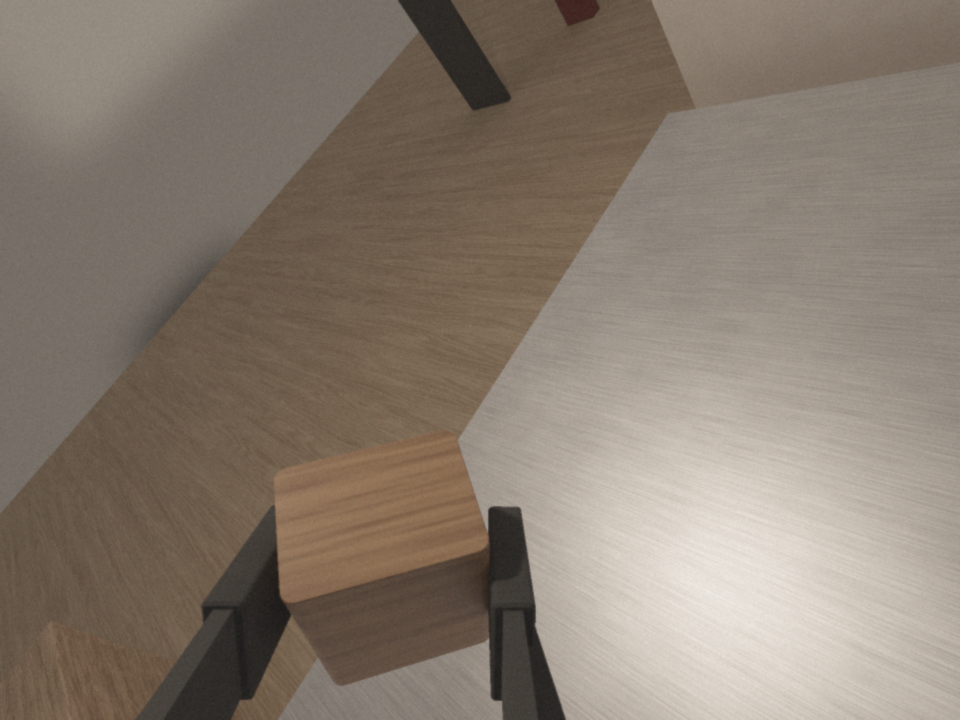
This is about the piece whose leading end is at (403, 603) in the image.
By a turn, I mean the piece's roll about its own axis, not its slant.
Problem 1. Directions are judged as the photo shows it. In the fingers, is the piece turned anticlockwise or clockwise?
Anticlockwise

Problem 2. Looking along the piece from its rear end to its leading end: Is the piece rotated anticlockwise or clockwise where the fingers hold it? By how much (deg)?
Anticlockwise, 16°
